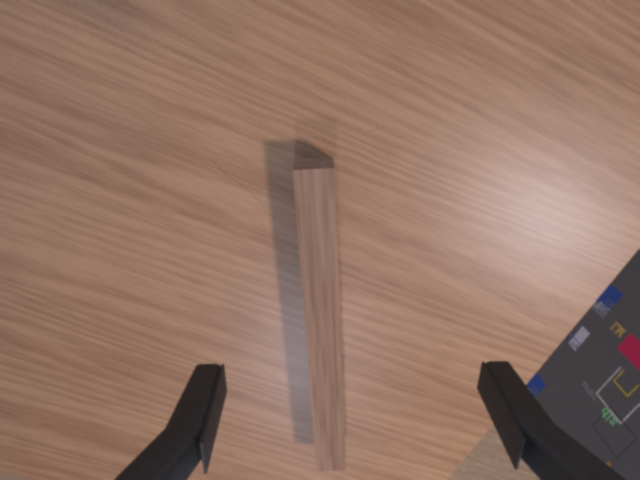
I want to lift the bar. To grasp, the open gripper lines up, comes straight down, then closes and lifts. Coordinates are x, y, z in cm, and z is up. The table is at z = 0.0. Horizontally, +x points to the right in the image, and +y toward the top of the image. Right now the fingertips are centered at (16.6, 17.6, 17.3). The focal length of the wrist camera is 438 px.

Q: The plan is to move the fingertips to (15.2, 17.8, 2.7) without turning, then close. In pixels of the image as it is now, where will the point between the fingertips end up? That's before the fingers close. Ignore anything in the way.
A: (308, 194)

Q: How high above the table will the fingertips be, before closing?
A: 2.7 cm

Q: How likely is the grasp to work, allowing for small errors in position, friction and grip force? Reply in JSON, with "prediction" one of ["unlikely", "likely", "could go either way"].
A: {"prediction": "unlikely"}

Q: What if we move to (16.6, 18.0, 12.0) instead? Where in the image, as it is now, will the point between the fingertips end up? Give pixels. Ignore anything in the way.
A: (341, 269)

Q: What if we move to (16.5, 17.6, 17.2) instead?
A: (352, 373)
